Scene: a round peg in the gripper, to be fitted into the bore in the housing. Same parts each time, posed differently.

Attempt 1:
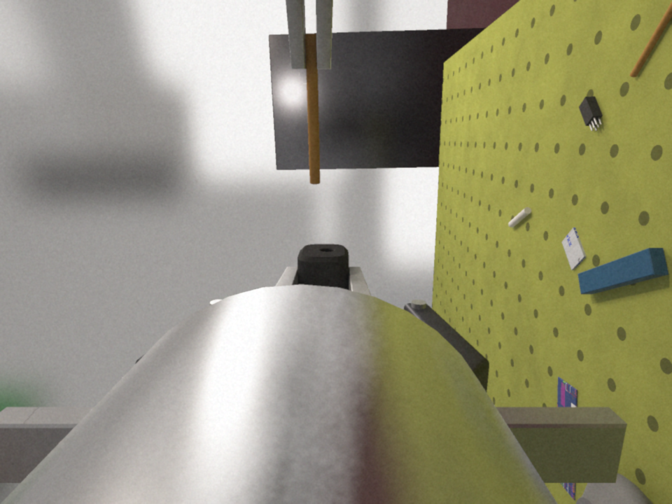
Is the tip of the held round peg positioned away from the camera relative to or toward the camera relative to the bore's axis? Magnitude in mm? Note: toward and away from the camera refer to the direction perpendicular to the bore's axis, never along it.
Away, 7 mm
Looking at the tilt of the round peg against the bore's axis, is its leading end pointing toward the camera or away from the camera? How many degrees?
Away, 10°
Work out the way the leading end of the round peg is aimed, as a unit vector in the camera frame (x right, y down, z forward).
[0.01, 0.91, 0.41]
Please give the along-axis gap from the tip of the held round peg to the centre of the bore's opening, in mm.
29 mm

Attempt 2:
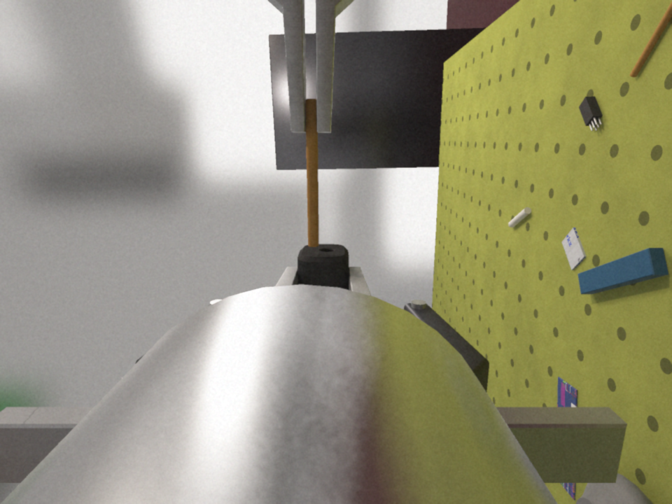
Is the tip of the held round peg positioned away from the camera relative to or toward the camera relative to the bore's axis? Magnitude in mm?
Toward, 8 mm
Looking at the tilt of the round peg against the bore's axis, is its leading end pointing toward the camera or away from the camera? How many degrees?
0°
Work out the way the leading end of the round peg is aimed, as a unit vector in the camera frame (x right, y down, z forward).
[0.00, 0.97, 0.24]
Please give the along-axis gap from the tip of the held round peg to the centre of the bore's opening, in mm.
4 mm

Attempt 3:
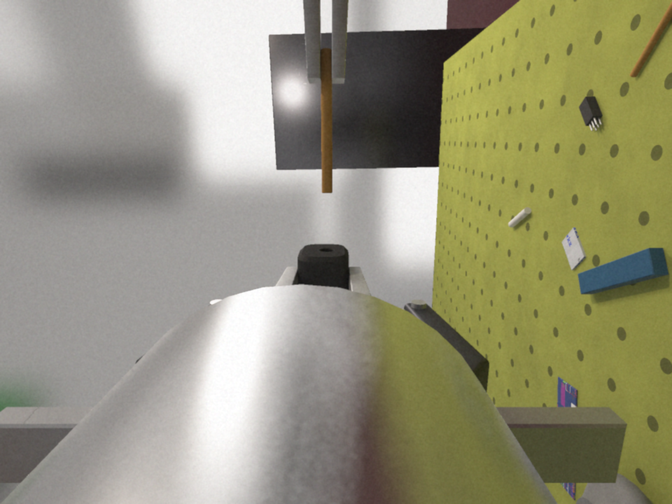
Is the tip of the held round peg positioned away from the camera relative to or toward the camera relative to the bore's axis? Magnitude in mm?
Away, 3 mm
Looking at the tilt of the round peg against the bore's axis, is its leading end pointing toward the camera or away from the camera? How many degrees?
Toward, 4°
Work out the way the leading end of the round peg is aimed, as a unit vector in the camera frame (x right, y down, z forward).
[0.00, 0.98, 0.18]
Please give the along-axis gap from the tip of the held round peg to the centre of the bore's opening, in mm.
25 mm
